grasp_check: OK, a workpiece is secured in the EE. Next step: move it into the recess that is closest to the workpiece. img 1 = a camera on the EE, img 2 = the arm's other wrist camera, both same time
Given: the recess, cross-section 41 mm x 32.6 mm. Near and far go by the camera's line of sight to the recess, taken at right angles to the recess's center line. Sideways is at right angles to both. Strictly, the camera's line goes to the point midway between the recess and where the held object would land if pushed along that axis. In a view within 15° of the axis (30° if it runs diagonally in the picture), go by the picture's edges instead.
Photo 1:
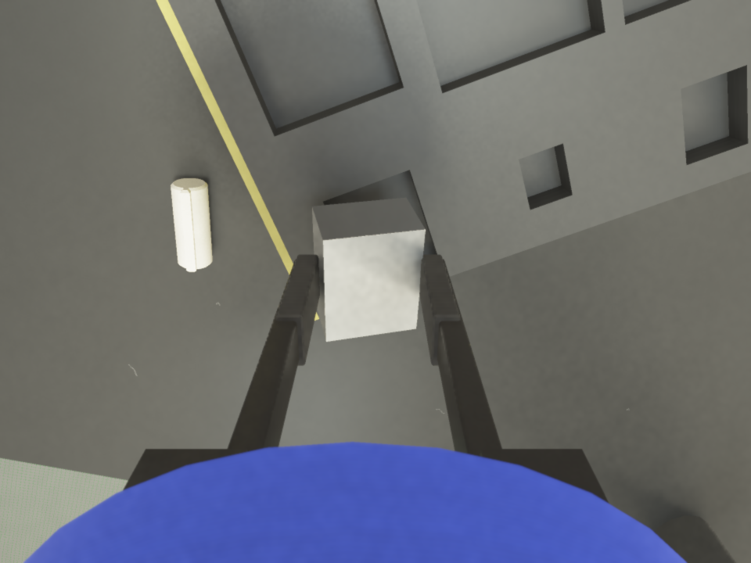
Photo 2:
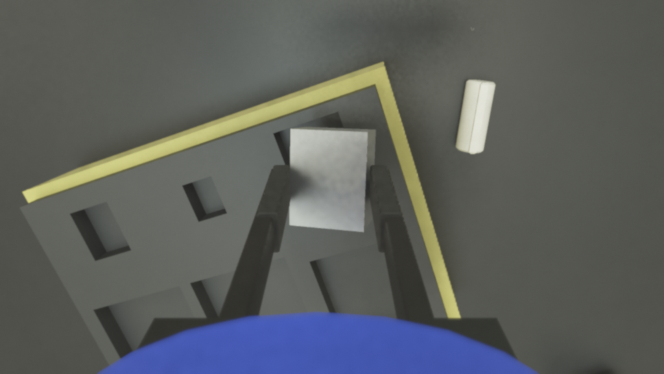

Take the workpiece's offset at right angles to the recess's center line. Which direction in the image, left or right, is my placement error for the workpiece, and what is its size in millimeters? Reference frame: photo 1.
Left, 10 mm
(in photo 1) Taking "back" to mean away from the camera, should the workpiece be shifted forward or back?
back
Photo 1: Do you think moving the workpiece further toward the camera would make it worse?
Yes
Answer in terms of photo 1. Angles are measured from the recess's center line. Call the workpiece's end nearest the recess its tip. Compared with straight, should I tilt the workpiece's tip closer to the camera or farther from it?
Farther from the camera.
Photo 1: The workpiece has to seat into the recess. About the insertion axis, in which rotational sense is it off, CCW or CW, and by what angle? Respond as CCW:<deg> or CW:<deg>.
CW:19
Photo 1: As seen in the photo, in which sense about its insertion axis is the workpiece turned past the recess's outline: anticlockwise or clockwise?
clockwise
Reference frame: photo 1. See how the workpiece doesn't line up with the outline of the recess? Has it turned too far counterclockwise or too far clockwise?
clockwise
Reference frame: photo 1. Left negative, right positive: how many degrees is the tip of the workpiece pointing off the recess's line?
-7°
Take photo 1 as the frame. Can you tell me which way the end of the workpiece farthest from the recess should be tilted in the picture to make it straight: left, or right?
Left
